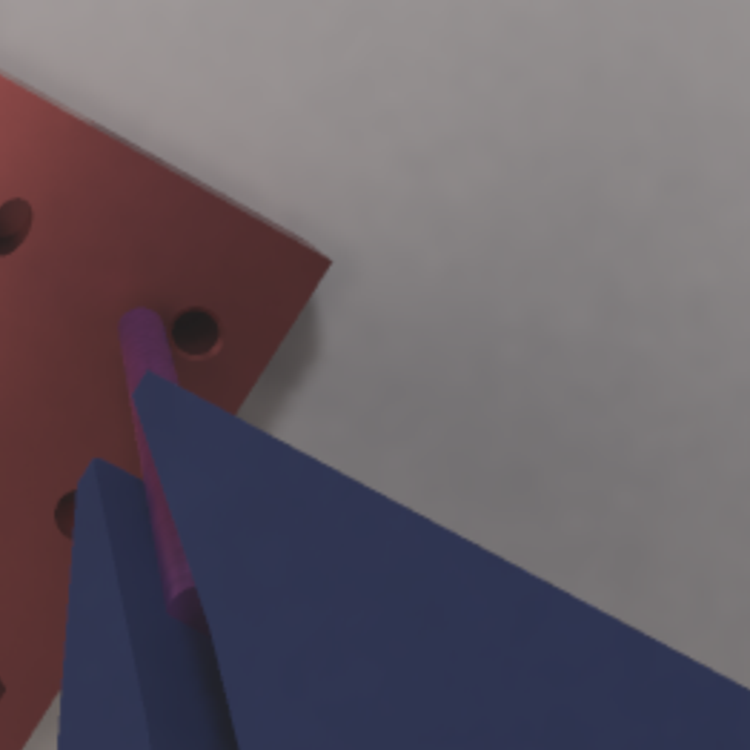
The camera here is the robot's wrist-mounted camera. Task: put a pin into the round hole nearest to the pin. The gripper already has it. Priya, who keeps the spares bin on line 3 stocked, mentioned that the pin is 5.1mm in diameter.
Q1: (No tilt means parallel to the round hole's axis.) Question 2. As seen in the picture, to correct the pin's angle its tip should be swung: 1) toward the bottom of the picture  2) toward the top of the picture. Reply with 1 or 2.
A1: 1
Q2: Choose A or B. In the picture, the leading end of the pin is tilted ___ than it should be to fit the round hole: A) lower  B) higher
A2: B
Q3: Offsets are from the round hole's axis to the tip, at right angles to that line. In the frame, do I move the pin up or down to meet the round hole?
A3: down
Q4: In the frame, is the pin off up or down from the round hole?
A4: up
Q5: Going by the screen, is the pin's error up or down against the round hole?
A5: The error is up on the screen.
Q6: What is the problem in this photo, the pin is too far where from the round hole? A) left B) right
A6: A
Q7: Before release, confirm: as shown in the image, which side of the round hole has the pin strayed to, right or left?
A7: Left
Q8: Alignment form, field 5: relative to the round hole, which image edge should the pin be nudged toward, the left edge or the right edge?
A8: Right edge
